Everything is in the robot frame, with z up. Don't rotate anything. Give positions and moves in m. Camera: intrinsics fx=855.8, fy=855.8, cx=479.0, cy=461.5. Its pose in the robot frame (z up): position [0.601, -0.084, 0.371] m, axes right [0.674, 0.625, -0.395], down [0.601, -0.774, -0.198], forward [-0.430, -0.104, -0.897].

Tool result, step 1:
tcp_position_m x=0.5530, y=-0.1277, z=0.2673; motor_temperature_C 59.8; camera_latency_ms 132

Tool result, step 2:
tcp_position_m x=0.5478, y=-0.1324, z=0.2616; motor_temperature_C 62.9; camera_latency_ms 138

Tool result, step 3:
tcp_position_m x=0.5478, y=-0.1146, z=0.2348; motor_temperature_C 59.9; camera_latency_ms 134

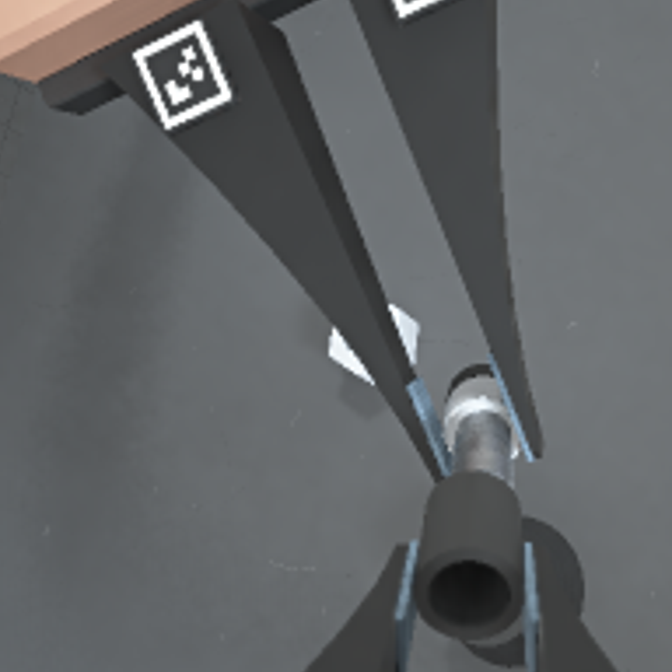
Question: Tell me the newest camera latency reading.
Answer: 134 ms
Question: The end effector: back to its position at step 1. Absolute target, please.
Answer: x=0.5530, y=-0.1277, z=0.2673
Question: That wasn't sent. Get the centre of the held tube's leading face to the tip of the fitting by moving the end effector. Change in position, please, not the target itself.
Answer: x=-0.0043, y=0.0030, z=-0.0070
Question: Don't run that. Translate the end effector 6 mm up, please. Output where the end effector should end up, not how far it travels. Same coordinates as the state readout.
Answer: x=0.5478, y=-0.1146, z=0.2408
